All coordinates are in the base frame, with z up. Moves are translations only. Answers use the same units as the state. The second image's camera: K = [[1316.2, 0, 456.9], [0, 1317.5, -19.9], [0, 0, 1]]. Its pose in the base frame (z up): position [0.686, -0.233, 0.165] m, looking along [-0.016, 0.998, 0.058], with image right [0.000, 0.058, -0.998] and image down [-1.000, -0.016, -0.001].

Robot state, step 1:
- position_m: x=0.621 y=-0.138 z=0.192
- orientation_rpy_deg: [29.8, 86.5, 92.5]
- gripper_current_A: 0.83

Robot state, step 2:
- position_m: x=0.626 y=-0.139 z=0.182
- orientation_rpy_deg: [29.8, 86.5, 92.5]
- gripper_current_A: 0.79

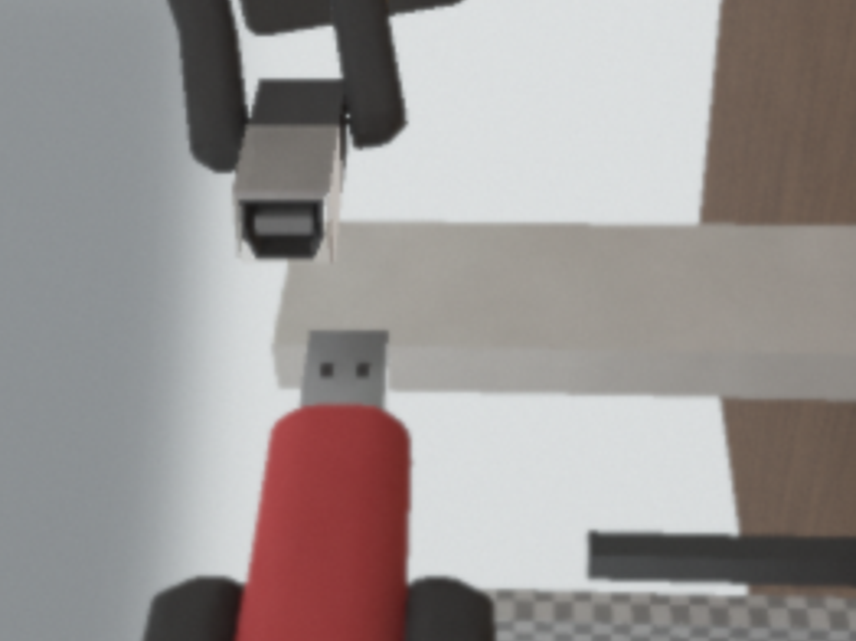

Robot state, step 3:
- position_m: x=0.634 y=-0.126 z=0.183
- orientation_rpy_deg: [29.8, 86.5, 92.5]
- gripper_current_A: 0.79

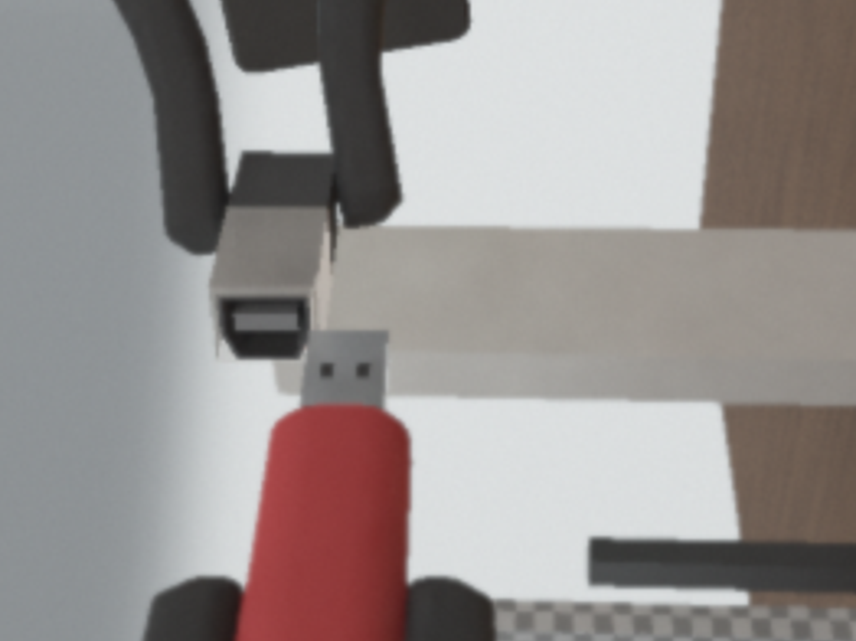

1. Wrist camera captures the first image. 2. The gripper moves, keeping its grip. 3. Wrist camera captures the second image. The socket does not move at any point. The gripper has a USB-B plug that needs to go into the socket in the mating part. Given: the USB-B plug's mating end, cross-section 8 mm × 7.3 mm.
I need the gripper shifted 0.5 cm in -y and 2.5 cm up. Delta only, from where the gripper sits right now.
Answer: x=0.000 y=-0.005 z=0.025
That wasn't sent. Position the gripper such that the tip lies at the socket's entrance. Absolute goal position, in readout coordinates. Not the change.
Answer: x=0.637 y=-0.128 z=0.191
